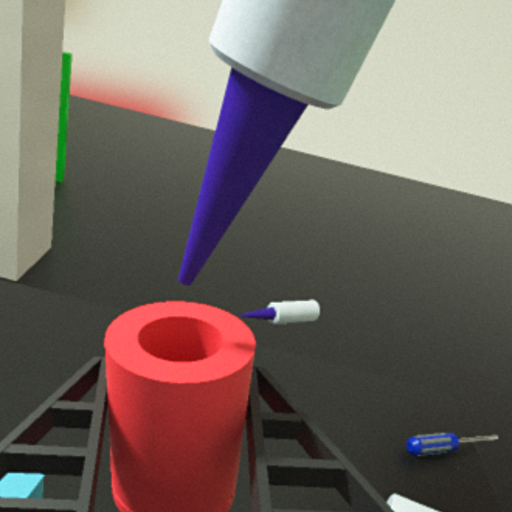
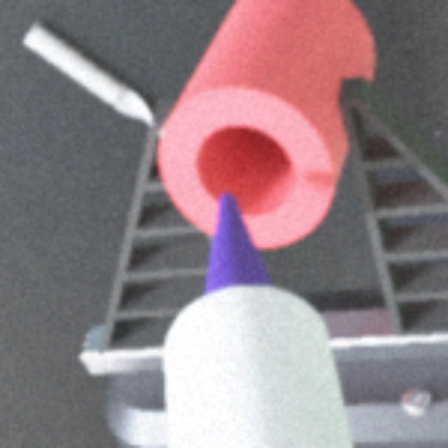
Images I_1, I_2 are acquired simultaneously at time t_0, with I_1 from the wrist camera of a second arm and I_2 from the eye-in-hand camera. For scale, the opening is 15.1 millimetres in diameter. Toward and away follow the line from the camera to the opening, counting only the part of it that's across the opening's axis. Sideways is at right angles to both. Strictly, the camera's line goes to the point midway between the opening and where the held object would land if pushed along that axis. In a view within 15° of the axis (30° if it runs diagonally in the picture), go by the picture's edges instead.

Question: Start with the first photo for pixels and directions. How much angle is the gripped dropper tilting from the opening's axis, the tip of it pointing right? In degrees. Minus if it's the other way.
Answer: -18.7
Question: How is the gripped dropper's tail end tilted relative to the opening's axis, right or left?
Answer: Right
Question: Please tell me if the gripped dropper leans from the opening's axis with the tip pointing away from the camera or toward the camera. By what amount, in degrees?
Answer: Away, 2.3°
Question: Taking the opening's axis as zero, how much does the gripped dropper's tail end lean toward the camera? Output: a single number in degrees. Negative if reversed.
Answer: +2.3
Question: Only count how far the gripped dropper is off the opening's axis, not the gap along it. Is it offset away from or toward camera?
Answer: Away
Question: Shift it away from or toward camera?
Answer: Toward
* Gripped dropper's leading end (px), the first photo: x=184, y=281
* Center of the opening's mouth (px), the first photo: x=180, y=337
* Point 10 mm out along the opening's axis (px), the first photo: x=182, y=286
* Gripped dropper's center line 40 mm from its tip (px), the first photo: x=298, y=20
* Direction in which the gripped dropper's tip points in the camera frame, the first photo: [-0.37, 0.73, 0.58]
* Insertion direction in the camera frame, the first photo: [-0.05, 0.81, 0.58]
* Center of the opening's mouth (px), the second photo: x=245, y=172
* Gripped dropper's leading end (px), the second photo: x=227, y=200
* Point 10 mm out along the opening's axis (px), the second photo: x=228, y=209
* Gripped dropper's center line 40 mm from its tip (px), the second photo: x=252, y=387
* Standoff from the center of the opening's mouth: 10.2 mm
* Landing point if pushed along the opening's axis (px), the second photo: x=245, y=162
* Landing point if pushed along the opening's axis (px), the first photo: x=182, y=333
